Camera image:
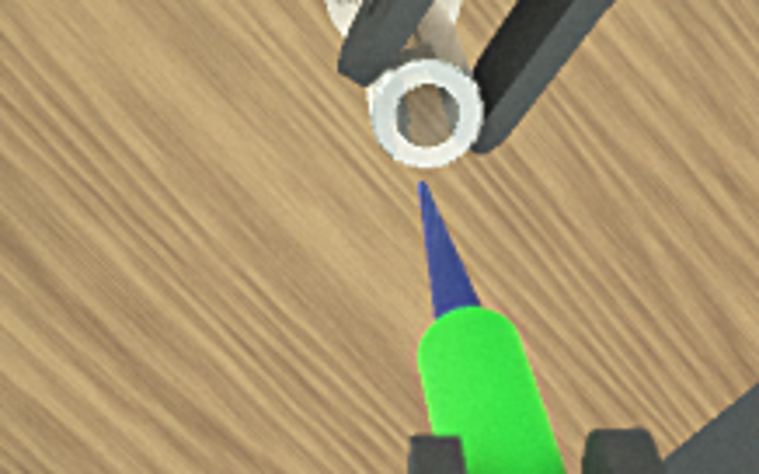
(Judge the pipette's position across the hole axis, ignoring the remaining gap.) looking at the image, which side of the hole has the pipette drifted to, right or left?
left
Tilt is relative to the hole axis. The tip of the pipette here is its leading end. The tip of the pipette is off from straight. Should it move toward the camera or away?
away
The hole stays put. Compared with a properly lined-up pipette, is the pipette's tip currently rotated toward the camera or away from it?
The tip is rotated 2.9° toward the camera.
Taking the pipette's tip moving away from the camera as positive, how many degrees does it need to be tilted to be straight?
2.9°
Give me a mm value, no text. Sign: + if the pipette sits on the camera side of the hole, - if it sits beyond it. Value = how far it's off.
-5.0
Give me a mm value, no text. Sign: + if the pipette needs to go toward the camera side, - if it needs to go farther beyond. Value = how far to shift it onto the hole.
5.0
